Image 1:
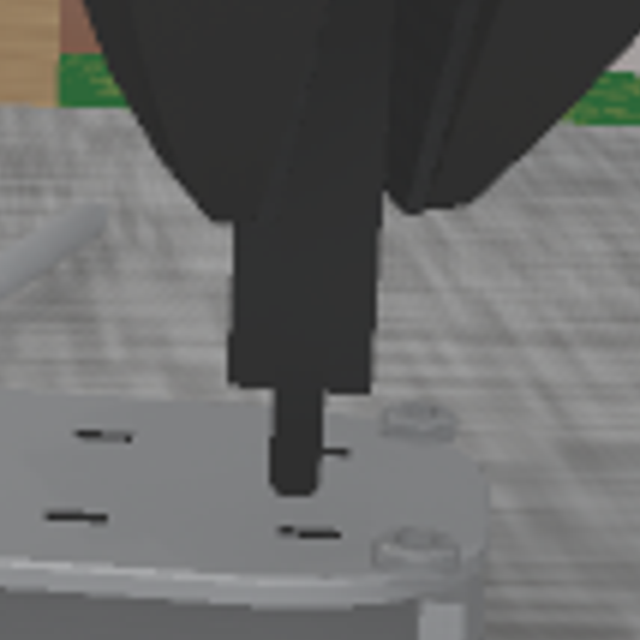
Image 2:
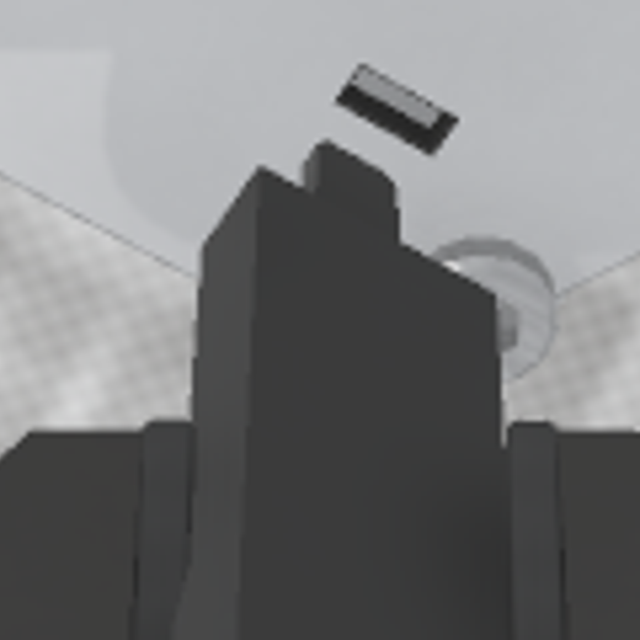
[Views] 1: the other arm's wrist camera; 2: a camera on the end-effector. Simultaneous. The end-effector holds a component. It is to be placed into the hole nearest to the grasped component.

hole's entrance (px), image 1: (309,533)
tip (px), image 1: (293,494)
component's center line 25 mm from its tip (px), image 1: (312,149)
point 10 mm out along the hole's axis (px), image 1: (317,397)
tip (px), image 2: (350,162)
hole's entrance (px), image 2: (397,110)
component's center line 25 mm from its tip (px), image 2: (348,534)
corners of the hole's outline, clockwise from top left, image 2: (362,69), (452,120), (430,151), (340,100)
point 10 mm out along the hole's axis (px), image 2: (399,239)
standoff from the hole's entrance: 3 mm
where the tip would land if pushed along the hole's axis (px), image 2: (350,122)
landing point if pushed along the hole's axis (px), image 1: (291,538)
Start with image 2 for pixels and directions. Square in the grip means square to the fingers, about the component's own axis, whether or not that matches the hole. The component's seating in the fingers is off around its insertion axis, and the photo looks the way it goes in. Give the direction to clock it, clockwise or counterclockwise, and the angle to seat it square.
counterclockwise, 31.9°
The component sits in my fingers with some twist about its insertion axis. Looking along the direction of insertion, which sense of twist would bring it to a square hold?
Counterclockwise
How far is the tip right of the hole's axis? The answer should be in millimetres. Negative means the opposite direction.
-2
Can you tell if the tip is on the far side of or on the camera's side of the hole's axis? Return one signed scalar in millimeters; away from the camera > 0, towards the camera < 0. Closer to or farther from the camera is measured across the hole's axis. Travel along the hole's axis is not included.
1
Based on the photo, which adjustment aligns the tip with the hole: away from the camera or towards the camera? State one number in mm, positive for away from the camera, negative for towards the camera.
-1
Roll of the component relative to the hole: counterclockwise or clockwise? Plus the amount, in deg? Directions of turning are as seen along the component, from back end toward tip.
0.0°
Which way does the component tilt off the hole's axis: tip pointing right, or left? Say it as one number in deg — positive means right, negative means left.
0.0
